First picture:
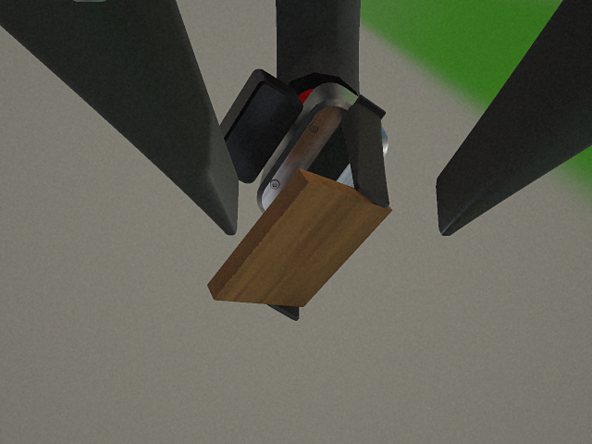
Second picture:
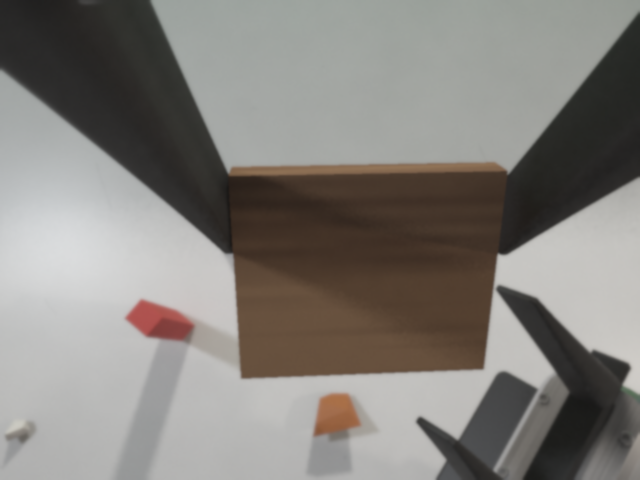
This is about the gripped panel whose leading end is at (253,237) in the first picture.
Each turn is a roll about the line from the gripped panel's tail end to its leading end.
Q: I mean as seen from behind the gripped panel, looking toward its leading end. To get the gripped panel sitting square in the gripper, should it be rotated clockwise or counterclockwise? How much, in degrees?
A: Clockwise, 4°
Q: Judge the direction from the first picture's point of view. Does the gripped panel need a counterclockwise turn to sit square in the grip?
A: Yes
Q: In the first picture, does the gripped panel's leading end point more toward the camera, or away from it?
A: Toward
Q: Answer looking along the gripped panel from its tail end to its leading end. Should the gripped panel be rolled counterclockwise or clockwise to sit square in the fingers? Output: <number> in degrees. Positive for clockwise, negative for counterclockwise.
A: 4
